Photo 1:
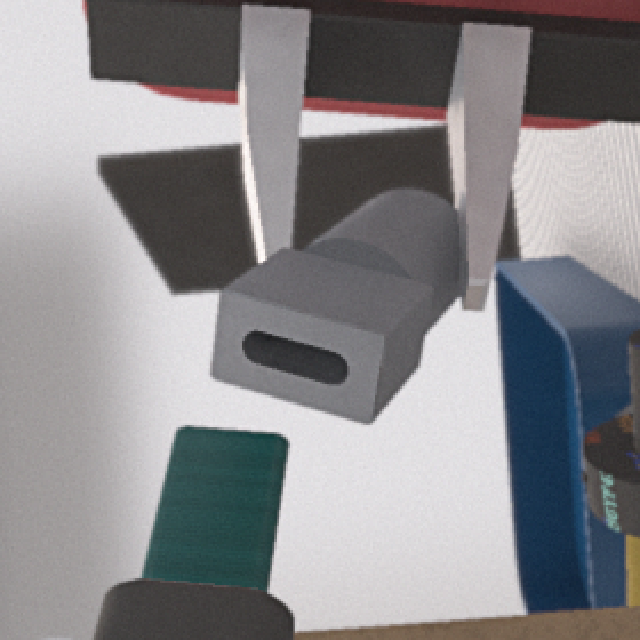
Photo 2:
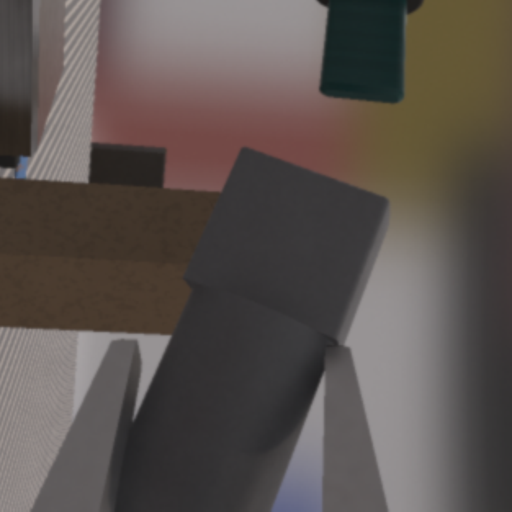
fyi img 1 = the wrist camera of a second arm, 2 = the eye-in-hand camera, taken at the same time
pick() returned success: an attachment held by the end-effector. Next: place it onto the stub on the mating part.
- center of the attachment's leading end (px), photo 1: (294,357)
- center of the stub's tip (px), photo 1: (233,434)
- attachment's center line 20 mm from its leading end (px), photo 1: (351,306)
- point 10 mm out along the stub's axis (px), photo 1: (245,369)
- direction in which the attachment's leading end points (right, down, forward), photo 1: [-0.37, 0.28, -0.89]
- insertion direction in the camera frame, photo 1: [-0.10, 0.64, -0.76]
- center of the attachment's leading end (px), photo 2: (317,185)
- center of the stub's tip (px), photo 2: (361,96)
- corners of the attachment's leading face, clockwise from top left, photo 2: (241,144), (391,198), (390,224), (251,173)
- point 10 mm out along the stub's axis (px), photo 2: (357,149)
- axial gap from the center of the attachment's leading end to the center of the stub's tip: 15.1 mm
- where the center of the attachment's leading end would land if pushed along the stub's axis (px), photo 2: (325,104)
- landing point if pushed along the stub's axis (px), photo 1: (280,453)

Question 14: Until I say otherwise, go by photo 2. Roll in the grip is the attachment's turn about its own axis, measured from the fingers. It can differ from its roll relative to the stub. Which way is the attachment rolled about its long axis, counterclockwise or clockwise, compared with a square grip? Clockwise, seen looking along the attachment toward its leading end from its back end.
counterclockwise

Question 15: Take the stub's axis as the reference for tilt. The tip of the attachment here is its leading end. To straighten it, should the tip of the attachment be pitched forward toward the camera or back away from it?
The tip should be pitched back away from the camera.

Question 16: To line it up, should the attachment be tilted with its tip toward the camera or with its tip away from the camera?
Tilt it 21° with its tip away from the camera.

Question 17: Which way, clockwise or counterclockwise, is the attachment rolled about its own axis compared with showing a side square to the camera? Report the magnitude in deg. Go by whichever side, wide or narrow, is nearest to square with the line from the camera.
10° counterclockwise

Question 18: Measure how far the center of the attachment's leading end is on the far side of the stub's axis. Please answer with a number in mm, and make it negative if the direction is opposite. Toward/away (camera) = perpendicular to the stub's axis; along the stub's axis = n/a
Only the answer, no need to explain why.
2.3

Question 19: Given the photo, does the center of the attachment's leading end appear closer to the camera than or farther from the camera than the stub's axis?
farther

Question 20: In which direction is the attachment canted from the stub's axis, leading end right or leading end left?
right

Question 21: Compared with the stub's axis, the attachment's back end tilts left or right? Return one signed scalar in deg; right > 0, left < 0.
-17

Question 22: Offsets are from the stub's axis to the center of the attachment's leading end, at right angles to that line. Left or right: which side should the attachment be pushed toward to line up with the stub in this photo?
right

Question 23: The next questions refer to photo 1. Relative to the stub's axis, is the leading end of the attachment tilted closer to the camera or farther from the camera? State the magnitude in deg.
19° closer
